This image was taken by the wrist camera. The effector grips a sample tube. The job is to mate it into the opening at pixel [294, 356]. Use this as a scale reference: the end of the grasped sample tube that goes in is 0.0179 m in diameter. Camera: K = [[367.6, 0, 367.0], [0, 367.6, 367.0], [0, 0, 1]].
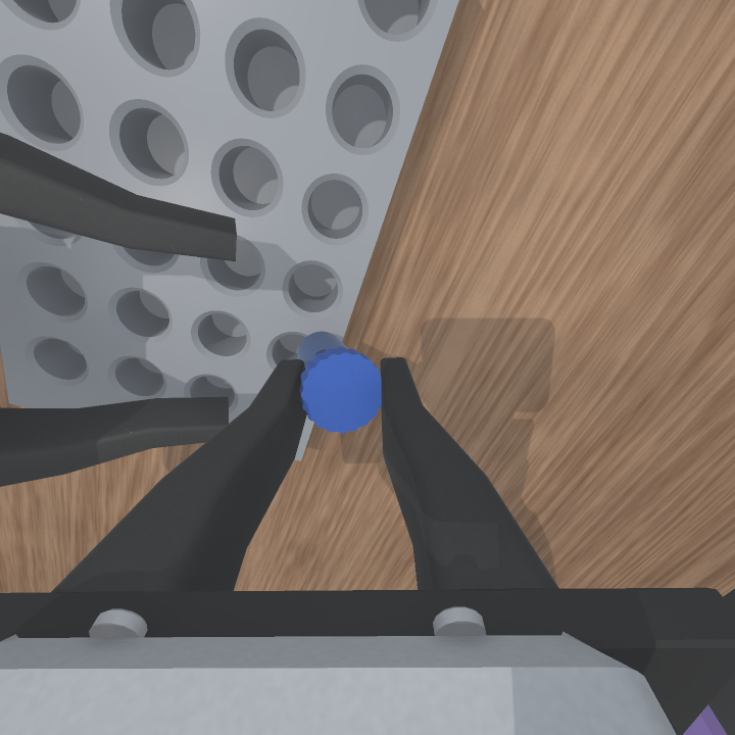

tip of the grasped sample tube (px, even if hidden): [321, 354]
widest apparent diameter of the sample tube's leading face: 43 px
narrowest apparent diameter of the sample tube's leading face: 41 px
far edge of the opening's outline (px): [291, 375]
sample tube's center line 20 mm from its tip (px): [329, 368]
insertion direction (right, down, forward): [-0.07, -0.50, 0.86]
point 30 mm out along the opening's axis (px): [285, 399]
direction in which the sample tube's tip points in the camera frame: [-0.25, -0.26, 0.93]
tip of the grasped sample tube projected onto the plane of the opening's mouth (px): [321, 343]
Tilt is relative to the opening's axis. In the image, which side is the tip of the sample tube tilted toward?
Left
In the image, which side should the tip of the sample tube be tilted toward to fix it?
Right
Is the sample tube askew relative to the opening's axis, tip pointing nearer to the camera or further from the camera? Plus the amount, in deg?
16° further
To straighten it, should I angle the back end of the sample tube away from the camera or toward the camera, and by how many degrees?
Away from the camera, 16 degrees
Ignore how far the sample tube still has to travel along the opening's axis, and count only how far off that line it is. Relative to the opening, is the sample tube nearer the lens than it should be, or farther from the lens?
Nearer
